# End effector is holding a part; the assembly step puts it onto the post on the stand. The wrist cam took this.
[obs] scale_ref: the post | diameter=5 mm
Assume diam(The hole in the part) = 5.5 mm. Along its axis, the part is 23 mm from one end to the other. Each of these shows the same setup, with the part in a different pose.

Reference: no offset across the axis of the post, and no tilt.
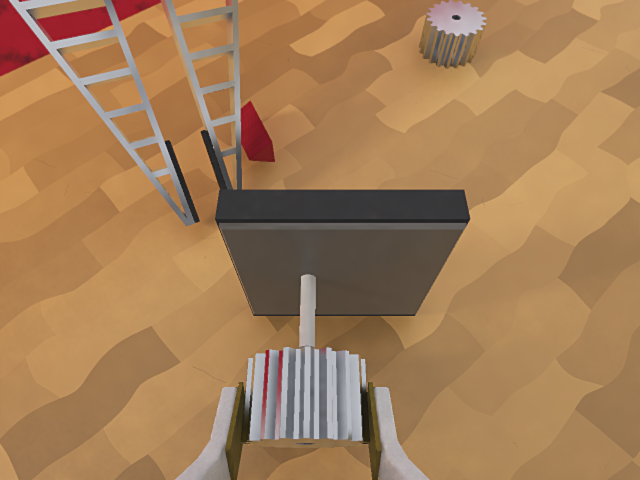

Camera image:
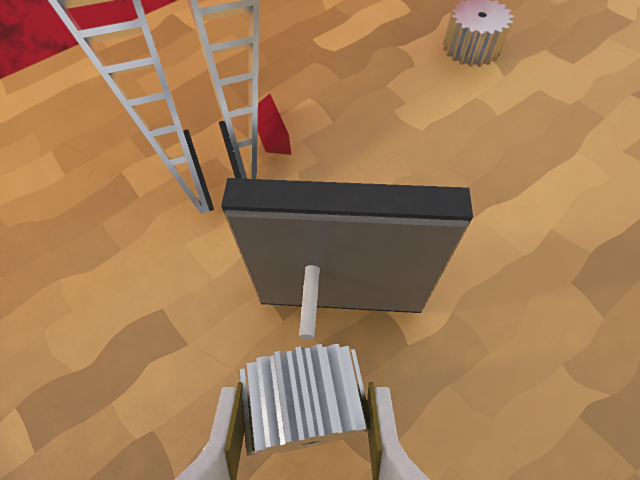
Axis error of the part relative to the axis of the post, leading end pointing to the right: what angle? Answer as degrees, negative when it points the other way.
-14
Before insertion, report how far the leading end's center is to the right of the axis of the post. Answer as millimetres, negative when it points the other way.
-1.9
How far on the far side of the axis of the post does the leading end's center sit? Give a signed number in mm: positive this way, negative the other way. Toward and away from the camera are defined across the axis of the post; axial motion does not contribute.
-0.9

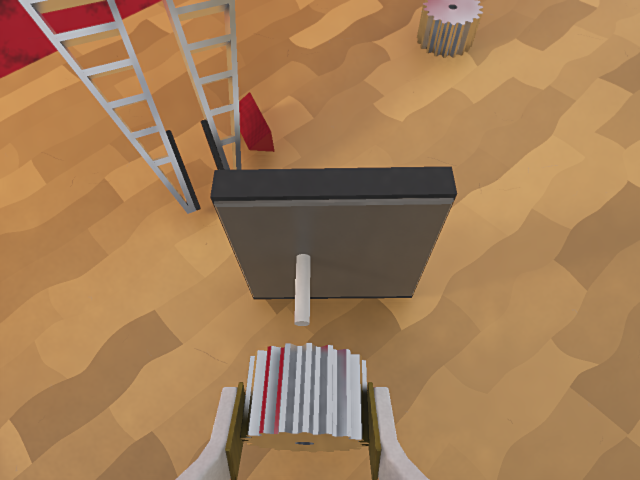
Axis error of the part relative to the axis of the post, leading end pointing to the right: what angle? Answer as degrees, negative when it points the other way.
2
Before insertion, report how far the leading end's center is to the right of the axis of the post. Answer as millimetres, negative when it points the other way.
2.2
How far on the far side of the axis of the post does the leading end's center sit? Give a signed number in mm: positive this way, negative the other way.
0.4

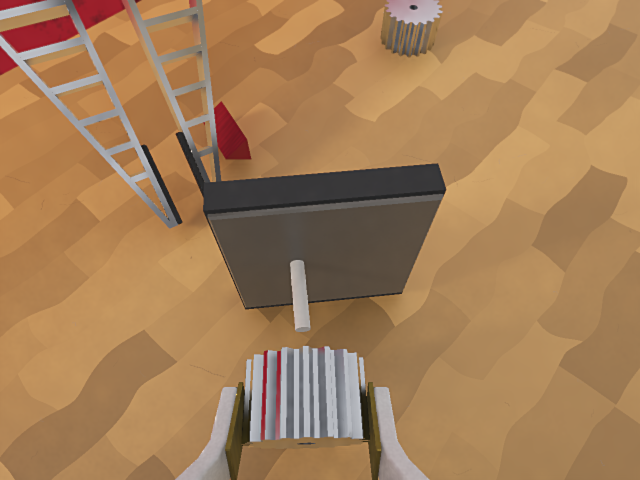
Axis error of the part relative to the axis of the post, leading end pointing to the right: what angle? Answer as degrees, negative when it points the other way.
4
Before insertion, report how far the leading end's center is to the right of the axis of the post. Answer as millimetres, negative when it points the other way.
-0.2
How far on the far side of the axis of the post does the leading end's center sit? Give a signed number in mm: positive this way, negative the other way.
-1.2

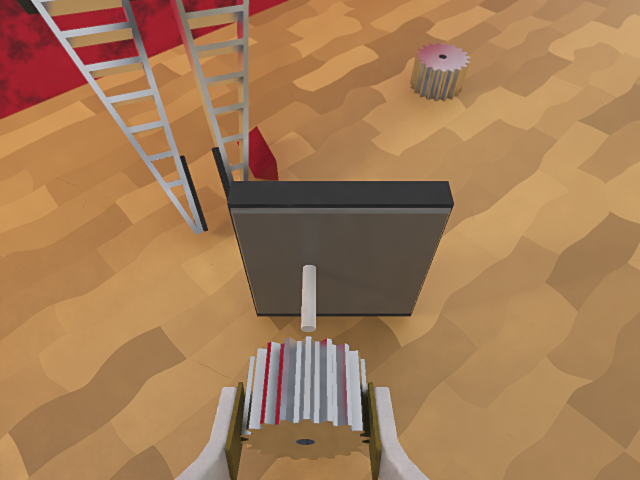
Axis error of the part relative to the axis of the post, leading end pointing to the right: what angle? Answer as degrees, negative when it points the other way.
0
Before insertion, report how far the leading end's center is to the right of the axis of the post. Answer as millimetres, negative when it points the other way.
-0.1
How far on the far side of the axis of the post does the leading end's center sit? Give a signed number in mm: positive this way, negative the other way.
-2.9

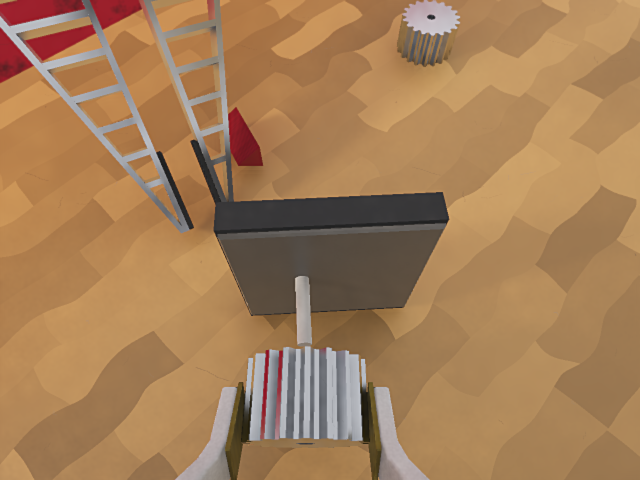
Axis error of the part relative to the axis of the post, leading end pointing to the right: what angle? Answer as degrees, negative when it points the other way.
3
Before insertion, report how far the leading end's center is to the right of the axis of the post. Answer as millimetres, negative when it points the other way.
0.5
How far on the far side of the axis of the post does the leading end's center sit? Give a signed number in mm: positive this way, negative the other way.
-9.5
